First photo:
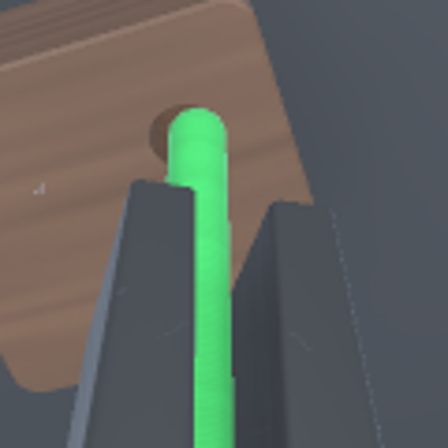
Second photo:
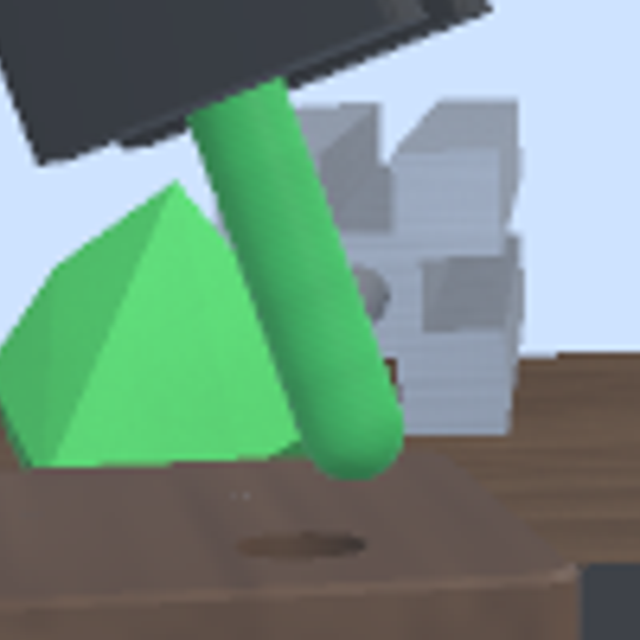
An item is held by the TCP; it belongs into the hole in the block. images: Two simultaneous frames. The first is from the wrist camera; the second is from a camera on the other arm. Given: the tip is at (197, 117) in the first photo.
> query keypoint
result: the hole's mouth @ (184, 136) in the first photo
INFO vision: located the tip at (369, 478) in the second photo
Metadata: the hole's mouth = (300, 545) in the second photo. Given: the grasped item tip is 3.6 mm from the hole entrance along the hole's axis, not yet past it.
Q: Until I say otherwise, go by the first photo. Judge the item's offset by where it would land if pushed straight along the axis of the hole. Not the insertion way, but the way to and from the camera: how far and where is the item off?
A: 4 mm too close to the camera
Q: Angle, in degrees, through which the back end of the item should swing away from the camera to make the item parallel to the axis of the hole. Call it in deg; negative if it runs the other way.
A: -18
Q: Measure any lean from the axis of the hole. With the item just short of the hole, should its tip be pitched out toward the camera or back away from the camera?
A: Back away from the camera
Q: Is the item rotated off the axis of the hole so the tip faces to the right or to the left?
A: right
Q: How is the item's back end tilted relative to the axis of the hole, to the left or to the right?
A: left
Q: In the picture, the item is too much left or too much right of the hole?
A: Too much right
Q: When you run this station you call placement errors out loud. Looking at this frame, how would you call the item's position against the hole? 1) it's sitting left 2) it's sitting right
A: 2
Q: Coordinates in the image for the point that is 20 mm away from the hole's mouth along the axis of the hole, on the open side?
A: (198, 249)
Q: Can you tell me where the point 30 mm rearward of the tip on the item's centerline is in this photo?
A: (195, 408)
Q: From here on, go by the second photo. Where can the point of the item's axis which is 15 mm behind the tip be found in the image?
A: (266, 189)
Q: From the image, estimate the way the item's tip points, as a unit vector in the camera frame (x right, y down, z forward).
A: [0.33, 0.94, -0.07]
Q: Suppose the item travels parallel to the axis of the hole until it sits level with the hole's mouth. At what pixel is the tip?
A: (371, 550)
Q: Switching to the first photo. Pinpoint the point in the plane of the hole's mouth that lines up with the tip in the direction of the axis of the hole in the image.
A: (194, 101)
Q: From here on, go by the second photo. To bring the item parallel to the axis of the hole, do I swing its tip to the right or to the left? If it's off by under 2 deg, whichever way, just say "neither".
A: left
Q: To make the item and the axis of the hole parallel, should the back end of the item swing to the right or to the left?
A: right
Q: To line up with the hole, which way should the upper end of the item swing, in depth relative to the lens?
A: Toward the lens
